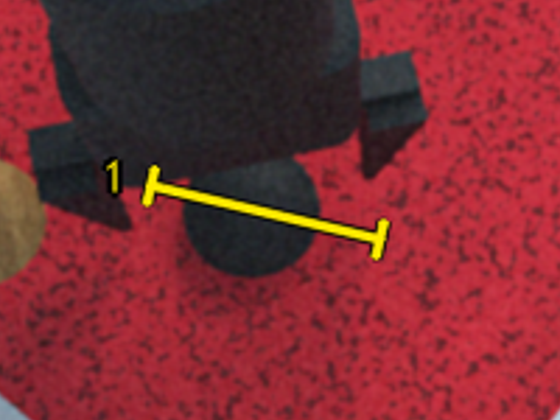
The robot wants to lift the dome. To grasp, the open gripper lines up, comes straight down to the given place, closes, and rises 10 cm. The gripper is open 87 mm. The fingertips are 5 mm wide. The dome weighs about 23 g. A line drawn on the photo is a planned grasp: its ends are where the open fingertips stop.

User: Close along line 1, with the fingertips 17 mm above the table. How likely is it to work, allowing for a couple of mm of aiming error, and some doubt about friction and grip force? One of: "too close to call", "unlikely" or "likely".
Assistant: unlikely
